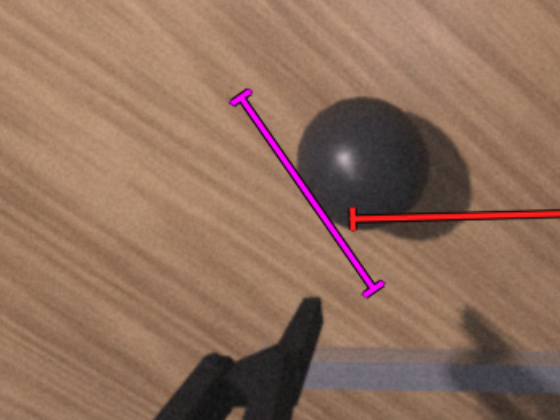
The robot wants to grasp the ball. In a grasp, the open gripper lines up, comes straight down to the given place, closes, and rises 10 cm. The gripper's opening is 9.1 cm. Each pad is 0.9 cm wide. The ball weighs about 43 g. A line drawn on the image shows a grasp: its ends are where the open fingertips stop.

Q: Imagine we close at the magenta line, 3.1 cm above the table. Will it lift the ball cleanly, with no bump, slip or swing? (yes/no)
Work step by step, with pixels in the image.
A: Open fingertips: (240, 97) and (373, 289)
Way in: clear.
The fingers overlap it by 1.1 cm from their tips.
They meet a corner or a slope.
That's too steep for friction to hold.
Answer: no
